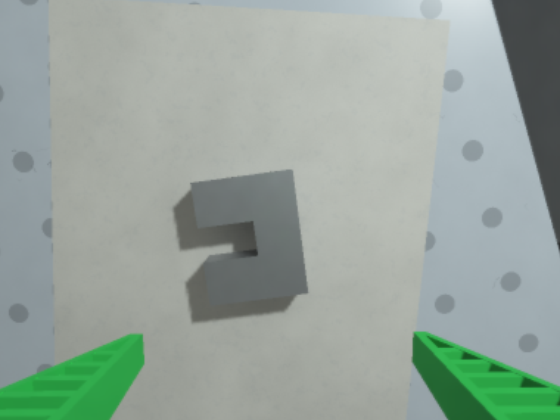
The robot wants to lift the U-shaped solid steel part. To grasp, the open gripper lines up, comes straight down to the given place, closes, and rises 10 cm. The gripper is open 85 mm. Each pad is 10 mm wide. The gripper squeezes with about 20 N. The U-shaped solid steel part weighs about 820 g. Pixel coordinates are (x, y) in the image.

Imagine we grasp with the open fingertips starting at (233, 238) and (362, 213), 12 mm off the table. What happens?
It's held firmly, and lifts cleanly.
